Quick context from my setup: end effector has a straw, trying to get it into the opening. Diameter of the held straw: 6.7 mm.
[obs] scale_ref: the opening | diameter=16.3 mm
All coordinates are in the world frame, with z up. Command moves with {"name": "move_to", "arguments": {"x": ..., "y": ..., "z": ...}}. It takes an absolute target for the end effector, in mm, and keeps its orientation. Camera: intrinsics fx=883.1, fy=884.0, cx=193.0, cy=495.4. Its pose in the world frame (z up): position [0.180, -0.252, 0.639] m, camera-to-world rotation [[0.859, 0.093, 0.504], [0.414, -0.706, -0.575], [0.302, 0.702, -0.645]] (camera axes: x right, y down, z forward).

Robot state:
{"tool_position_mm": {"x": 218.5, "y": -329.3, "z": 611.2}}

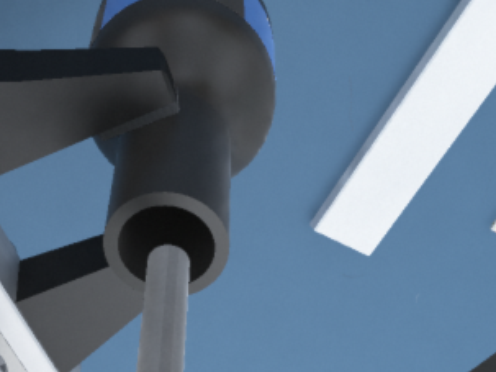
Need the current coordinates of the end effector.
{"x": 218.5, "y": -329.3, "z": 611.2}

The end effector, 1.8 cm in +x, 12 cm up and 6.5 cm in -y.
{"name": "move_to", "arguments": {"x": 236.5, "y": -394.3, "z": 731.2}}

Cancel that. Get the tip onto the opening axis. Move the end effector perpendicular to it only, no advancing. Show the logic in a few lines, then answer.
Now at {"x": 218.5, "y": -329.3, "z": 611.2}
Move by {"x": 0.7, "y": -3.2, "z": -0.5}
x: 218.5 + 0.7 = 219.2
y: -329.3 - 3.2 = -332.5
z: 611.2 - 0.5 = 610.7
Answer: {"name": "move_to", "arguments": {"x": 219.2, "y": -332.5, "z": 610.7}}
